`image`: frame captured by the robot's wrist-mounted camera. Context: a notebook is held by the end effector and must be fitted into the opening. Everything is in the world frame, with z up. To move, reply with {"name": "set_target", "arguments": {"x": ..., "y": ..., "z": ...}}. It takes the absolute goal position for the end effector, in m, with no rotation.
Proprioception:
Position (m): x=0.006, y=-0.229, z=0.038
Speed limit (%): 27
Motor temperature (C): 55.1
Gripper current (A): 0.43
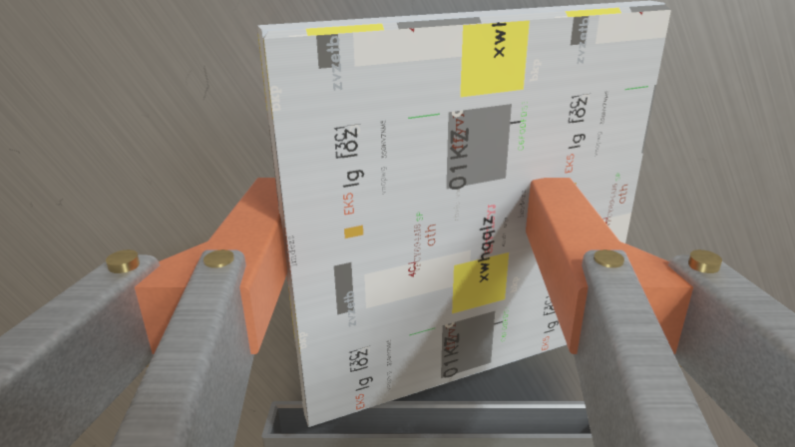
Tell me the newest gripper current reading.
0.43 A
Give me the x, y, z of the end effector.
x=0.006, y=-0.229, z=0.038
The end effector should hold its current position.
{"name": "set_target", "arguments": {"x": 0.006, "y": -0.229, "z": 0.038}}
